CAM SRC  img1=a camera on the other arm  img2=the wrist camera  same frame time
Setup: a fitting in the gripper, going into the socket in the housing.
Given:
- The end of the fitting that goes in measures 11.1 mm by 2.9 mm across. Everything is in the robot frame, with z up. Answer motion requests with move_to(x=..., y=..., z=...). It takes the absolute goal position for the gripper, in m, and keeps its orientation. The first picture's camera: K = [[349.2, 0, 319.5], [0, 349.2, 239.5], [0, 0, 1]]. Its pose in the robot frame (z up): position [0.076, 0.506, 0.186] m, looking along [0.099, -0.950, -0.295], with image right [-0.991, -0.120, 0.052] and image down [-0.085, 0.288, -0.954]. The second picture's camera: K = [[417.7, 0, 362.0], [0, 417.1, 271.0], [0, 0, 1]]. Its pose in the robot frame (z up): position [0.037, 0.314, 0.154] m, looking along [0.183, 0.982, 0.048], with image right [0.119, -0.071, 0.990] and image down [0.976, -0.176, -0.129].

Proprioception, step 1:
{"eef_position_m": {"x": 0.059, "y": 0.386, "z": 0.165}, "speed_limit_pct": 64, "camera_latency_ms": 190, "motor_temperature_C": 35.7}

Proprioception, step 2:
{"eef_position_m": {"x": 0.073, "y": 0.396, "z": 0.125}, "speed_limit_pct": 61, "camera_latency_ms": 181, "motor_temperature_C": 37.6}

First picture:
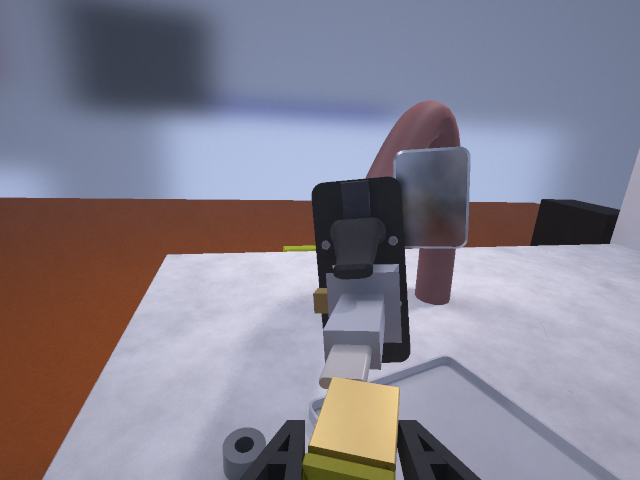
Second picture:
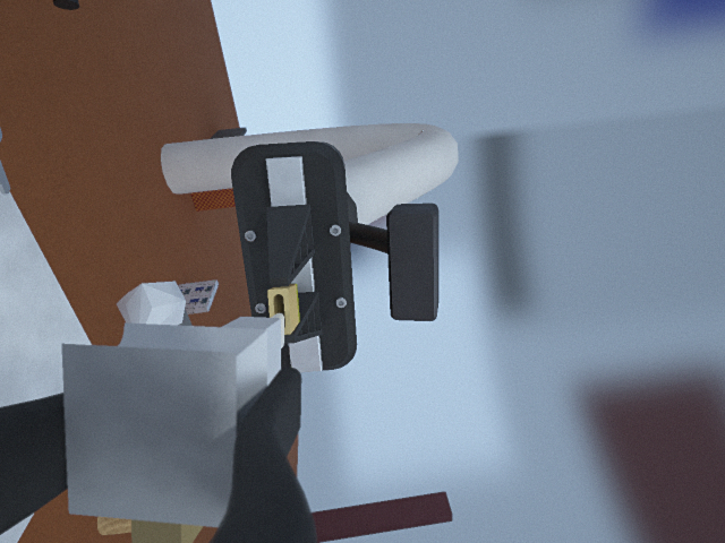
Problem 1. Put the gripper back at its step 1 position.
move_to(x=0.059, y=0.386, z=0.165)
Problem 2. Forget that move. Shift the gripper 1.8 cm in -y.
move_to(x=0.073, y=0.378, z=0.125)
